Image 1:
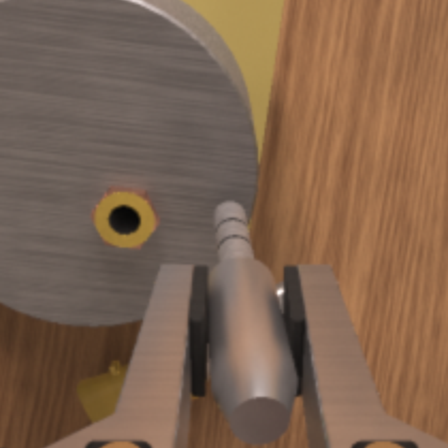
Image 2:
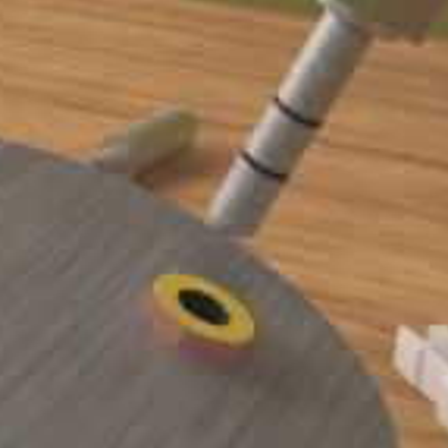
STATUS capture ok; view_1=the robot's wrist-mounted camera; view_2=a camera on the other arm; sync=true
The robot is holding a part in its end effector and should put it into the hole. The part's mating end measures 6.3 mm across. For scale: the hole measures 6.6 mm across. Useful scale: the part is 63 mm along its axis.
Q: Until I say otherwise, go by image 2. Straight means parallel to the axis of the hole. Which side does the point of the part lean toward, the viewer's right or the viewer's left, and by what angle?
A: The viewer's left, 3°
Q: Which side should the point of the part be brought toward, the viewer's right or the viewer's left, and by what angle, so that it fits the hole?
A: The viewer's right, 3°
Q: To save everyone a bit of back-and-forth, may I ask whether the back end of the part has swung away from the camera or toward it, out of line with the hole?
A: Away
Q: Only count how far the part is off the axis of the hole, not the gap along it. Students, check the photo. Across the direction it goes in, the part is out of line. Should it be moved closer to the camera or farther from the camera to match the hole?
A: Closer
